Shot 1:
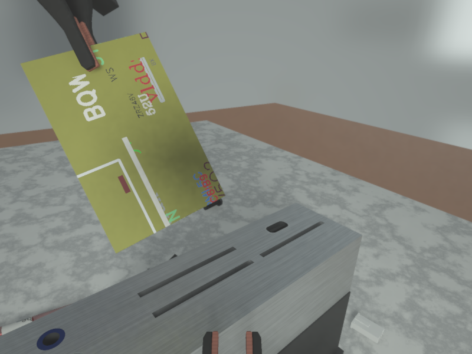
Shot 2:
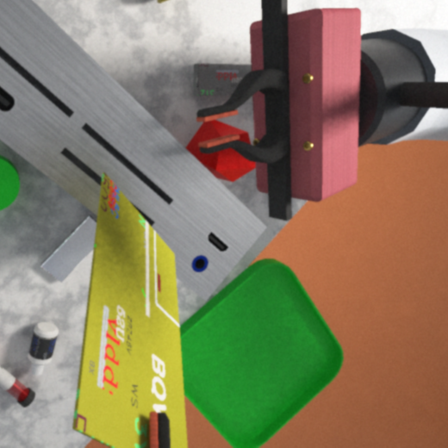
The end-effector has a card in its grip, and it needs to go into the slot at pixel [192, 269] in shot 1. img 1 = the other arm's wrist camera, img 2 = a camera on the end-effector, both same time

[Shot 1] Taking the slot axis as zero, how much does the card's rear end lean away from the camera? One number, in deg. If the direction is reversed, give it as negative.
25
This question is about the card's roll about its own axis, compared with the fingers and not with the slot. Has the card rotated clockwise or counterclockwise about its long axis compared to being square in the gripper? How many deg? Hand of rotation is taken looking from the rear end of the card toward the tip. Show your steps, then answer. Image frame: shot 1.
Across its tip, its midline runs from (119,251) to (222,197)
Square in the fingers, that would run from (126,244) to (225,198)
So it's rolled about 31° counterclockwise
So: Counterclockwise, 31°
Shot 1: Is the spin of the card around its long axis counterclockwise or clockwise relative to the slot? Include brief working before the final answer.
Across its tip, its midline runs from (119,251) to (222,197)
Matched to the slot, that would run from (120,252) to (218,198)
So it's rolled about 12° clockwise
So: Clockwise
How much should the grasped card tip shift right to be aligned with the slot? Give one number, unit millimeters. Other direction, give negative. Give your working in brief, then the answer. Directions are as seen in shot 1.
Tip at (174,222), slot at (192,269)
Gap along the axis ≈ 30.4 mm
Pushed straight in, it lands at (177,276)
Its miss has a component of 14.9 px left
Scale that way ≈ 2.06 px/mm
Offset = 14.9 / 2.06 = 7.2 mm
So: 7.2
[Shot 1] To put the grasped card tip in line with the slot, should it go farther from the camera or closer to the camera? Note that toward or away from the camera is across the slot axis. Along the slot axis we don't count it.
Farther
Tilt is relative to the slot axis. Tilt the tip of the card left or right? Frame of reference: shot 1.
Left
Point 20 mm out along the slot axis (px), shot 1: (191,235)
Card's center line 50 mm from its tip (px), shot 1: (124,121)
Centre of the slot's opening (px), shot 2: (110,189)
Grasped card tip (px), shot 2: (141,216)
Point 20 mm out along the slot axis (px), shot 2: (120,198)
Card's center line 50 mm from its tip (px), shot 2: (141,330)
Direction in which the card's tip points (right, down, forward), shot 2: [-0.01, -0.68, 0.73]
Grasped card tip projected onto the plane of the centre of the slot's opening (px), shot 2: (123,200)
